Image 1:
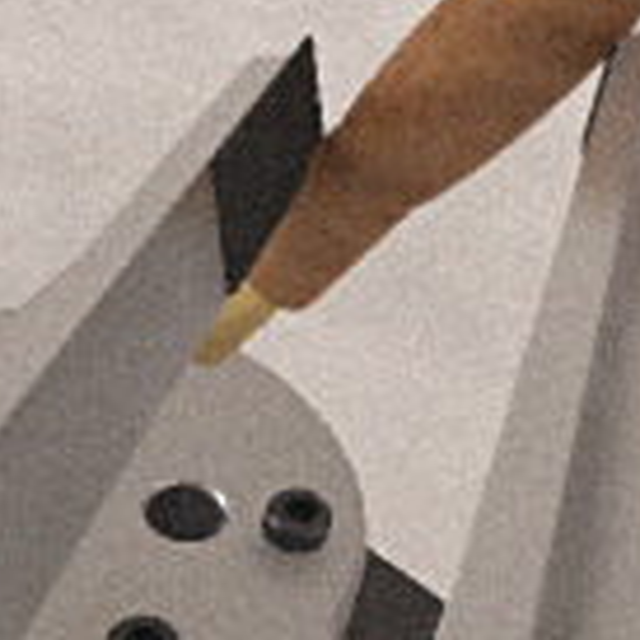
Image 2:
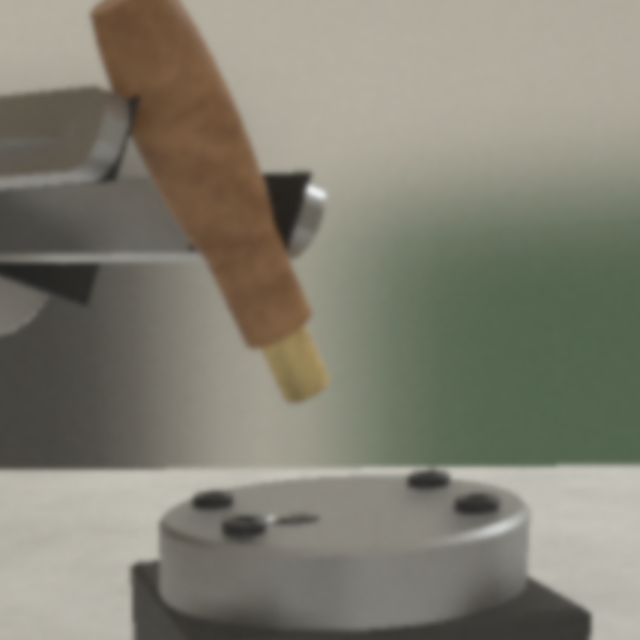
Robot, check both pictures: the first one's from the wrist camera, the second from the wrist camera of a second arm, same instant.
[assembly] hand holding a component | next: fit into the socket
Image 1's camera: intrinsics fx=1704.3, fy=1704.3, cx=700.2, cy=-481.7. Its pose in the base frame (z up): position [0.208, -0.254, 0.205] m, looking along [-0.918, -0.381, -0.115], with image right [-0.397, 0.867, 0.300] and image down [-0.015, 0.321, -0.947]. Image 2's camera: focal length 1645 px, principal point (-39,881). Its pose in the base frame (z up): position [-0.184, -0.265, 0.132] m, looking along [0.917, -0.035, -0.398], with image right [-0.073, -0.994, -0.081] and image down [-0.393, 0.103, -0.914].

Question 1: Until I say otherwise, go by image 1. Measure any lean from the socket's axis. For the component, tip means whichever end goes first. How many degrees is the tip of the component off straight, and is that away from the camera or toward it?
6°, away from the camera

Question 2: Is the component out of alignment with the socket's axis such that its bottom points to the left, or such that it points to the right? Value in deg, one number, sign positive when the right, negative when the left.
-28

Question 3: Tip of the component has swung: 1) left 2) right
1
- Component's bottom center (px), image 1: (197,334)
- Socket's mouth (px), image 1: (186,509)
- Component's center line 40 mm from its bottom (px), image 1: (484,65)
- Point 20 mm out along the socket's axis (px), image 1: (240,329)
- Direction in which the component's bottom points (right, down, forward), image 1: [-0.71, 0.69, 0.12]
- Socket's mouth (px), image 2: (293,519)
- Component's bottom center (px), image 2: (307,390)
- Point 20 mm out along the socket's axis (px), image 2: (293,388)
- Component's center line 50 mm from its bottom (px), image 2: (165,83)
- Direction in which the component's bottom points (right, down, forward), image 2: [0.50, 0.70, 0.51]
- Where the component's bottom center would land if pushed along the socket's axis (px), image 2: (306,514)
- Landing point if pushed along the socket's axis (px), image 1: (145,507)

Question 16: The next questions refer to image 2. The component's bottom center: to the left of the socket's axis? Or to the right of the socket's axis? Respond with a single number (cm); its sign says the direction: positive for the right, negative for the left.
+0.21

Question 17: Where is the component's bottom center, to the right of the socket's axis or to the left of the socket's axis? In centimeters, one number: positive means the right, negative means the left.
+0.21
